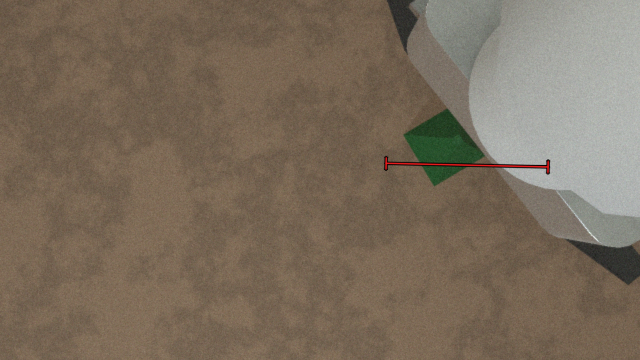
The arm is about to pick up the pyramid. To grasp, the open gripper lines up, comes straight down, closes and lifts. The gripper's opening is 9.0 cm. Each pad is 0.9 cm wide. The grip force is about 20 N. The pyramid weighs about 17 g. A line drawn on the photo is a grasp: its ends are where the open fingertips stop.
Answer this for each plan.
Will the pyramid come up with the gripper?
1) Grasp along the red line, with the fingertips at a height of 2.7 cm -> No.
